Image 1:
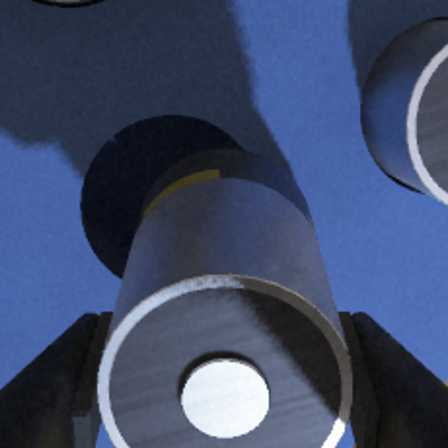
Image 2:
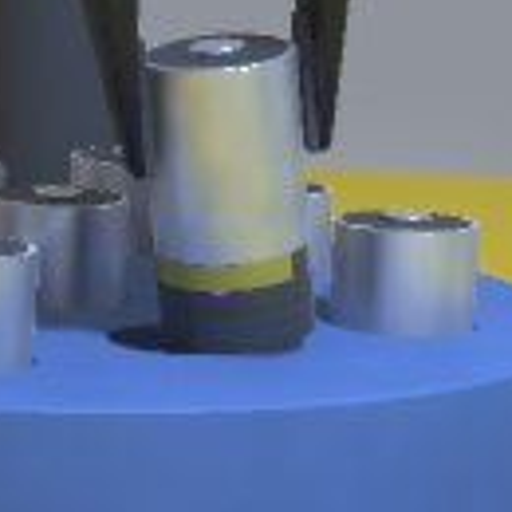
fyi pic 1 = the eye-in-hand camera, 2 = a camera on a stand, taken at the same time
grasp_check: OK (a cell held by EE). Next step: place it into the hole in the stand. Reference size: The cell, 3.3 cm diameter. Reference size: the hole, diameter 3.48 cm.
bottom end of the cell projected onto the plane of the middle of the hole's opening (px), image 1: (223, 228)
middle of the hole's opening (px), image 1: (172, 206)
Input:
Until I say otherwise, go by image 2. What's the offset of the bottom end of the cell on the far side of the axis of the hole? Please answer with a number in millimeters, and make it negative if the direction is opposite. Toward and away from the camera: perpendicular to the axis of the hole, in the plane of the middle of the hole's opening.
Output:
-1.9
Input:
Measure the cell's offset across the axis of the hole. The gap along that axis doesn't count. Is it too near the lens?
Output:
Yes
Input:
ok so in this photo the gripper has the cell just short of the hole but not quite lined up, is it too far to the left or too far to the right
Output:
too far to the right
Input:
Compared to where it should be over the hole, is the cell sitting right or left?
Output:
right
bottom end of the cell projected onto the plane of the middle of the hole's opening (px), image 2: (238, 343)
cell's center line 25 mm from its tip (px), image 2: (230, 216)
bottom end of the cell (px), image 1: (225, 231)
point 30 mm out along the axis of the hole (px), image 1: (191, 245)
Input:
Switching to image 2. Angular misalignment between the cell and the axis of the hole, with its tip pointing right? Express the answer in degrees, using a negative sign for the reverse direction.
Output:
7
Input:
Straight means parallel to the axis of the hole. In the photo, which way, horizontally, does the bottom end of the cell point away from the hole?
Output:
Right
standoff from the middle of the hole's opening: 3.0 mm
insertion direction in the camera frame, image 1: [-0.16, -0.26, 0.95]
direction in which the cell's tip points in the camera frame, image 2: [0.05, 0.97, 0.25]
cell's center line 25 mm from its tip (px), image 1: (225, 283)
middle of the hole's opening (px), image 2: (188, 339)
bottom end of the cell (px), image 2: (238, 329)
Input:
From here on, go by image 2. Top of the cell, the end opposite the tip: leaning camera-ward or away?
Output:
Camera-ward
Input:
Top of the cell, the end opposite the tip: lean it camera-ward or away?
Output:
Away
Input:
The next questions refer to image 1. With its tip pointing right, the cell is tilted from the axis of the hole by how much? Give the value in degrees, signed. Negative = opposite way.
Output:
9
